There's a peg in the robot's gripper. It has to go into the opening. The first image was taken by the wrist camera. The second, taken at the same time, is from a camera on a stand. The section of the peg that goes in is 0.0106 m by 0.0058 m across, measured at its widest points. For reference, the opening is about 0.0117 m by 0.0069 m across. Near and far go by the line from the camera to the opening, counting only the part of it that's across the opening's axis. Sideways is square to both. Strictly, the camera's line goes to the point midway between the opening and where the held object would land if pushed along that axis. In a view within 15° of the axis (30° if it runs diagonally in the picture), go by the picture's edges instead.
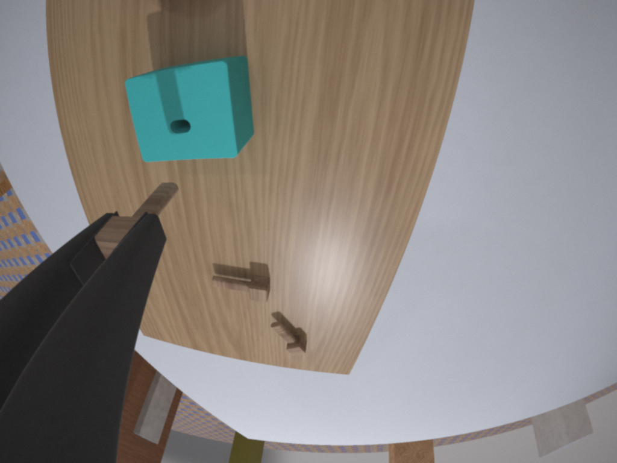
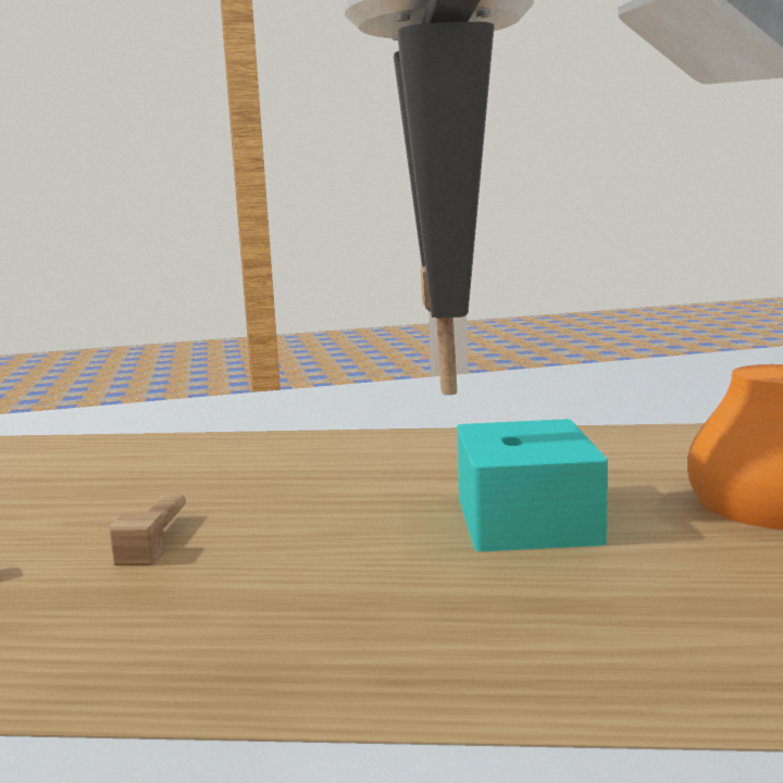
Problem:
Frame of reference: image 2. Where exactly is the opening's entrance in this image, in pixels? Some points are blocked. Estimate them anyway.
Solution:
(512, 441)
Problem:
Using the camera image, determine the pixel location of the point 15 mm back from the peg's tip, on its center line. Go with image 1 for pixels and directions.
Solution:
(154, 205)
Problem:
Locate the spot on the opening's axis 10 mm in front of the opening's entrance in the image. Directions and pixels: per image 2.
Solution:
(511, 416)
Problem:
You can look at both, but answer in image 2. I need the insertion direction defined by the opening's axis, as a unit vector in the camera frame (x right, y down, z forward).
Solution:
[0.04, 0.98, 0.22]
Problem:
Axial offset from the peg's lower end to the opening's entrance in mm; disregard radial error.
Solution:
20.0 mm
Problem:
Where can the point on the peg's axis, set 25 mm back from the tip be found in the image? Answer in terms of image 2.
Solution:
(445, 326)
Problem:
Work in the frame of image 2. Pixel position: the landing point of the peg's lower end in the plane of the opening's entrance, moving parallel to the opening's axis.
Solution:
(450, 443)
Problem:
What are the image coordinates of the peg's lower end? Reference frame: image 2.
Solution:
(449, 392)
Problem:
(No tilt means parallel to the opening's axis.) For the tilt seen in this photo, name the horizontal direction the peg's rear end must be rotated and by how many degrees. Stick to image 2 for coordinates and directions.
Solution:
Right, 2°
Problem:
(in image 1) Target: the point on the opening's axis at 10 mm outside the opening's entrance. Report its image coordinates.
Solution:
(170, 133)
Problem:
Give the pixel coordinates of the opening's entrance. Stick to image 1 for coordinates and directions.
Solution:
(180, 126)
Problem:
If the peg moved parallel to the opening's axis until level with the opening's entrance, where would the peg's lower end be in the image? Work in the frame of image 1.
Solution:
(187, 168)
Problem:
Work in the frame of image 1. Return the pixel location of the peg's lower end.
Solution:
(169, 187)
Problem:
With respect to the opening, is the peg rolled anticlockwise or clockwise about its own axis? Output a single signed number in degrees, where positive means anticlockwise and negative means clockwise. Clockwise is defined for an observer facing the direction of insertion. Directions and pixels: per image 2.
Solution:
0
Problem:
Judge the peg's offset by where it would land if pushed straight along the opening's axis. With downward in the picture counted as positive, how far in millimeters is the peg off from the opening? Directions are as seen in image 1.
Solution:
+19.3 mm
